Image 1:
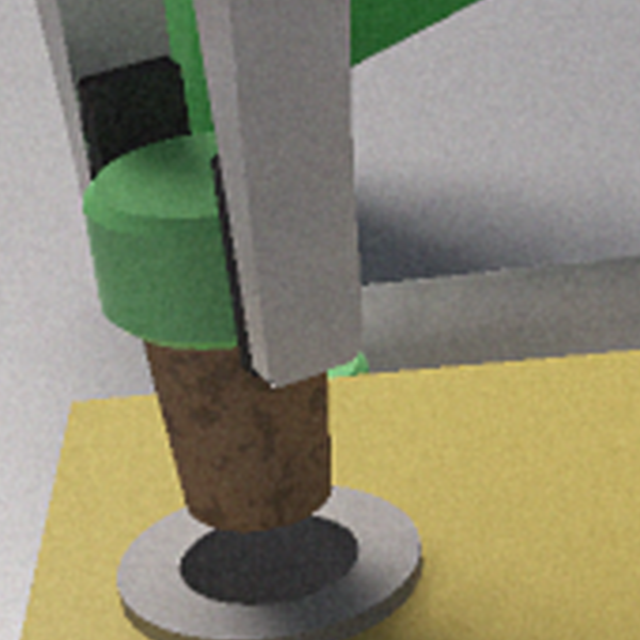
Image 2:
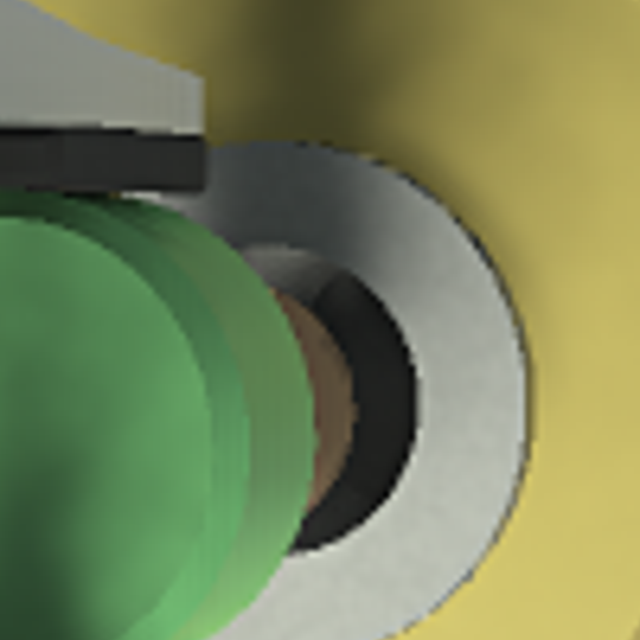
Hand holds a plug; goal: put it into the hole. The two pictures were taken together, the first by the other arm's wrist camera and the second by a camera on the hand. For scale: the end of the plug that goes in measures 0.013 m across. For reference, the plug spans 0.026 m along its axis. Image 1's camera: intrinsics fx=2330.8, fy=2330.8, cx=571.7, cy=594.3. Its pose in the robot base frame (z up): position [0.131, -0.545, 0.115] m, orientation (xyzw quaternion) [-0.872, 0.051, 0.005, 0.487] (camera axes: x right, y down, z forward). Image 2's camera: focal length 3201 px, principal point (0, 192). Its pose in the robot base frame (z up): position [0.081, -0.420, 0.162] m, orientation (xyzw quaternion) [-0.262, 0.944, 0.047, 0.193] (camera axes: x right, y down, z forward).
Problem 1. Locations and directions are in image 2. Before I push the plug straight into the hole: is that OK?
Yes. It's lined up and straight, so guide it straight in.
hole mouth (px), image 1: (269, 557)
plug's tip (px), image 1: (259, 495)
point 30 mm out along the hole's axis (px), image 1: (214, 188)
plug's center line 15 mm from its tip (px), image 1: (232, 313)
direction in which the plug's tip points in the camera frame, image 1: [0.06, 0.85, 0.52]
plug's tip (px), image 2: (230, 408)
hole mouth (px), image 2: (269, 400)
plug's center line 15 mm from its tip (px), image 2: (105, 428)
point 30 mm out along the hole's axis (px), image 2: (8, 441)
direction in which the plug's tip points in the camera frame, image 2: [0.39, 0.01, 0.92]
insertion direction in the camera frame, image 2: [0.39, 0.01, 0.92]
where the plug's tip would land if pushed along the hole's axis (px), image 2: (270, 402)
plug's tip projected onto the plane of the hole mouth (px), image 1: (268, 557)
